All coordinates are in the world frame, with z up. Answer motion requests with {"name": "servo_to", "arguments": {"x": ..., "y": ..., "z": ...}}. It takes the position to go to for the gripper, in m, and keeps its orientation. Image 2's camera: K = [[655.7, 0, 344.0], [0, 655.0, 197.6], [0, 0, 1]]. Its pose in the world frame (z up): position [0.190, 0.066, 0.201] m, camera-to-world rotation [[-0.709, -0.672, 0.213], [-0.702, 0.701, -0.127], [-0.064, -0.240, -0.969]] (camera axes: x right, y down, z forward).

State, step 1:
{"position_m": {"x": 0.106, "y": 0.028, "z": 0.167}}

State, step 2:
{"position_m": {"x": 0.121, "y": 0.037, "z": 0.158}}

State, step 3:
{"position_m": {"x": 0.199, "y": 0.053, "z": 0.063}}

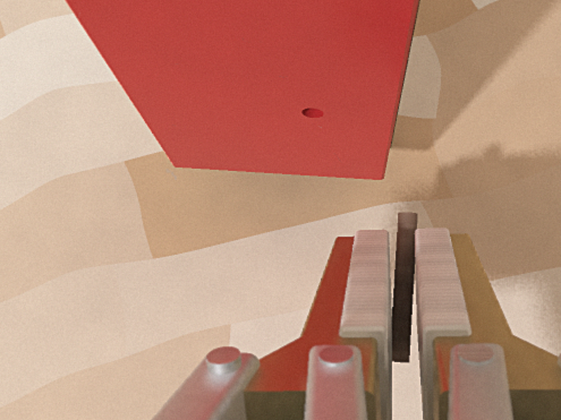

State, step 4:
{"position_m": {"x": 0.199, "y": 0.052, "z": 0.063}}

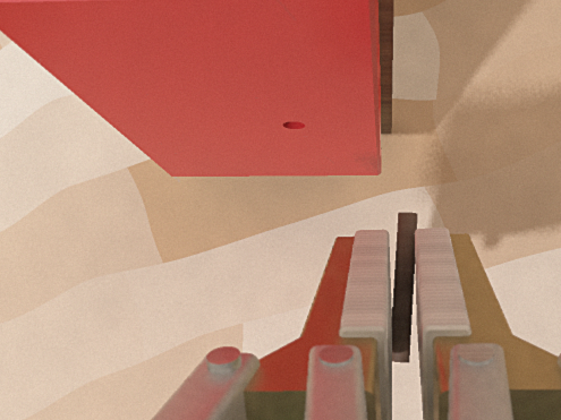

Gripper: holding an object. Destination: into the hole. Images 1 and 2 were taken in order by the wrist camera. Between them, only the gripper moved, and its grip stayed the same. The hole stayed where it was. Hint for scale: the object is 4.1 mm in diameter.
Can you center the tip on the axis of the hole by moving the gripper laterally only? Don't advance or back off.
{"name": "servo_to", "arguments": {"x": 0.215, "y": 0.068, "z": 0.078}}

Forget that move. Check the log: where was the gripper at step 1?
{"x": 0.106, "y": 0.028, "z": 0.167}

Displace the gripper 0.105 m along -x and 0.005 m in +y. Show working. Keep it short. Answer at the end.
Now at {"x": 0.199, "y": 0.052, "z": 0.063}
Move by {"x": -0.105, "y": 0.005, "z": 0.000}
x: 0.199 - 0.105 = 0.094
y: 0.052 + 0.005 = 0.057
z: 0.063 + 0.000 = 0.063
Final answer: {"name": "servo_to", "arguments": {"x": 0.094, "y": 0.057, "z": 0.063}}
